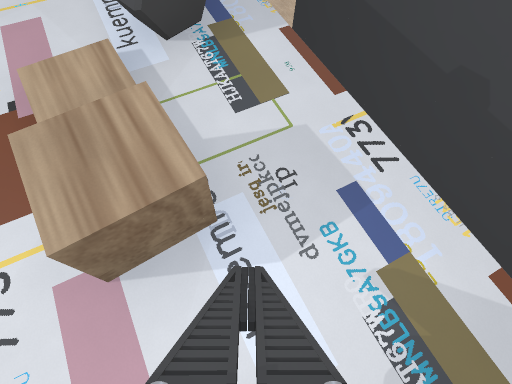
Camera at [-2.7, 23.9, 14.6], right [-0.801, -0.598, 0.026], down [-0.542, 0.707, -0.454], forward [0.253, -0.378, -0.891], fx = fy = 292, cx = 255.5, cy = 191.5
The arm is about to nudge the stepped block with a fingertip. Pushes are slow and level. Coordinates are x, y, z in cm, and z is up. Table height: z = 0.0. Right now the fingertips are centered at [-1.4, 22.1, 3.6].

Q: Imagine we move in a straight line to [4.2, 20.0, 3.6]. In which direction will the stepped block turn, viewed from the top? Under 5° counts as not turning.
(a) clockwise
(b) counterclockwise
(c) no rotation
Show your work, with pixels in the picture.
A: The push goes from [248, 271] to [177, 155].
In the picture, it goes mostly up.
The center of mass is at [114, 156]. Projected to the push's height, it's at [99, 135].
The push's line passes right of the center of mass.
Pushing up, right of the center of mass, turns it counterclockwise.
Answer: b

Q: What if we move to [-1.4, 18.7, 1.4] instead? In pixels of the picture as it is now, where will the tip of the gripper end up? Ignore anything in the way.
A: [290, 224]

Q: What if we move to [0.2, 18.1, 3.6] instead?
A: [274, 174]

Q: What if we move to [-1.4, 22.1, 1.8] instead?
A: [248, 280]
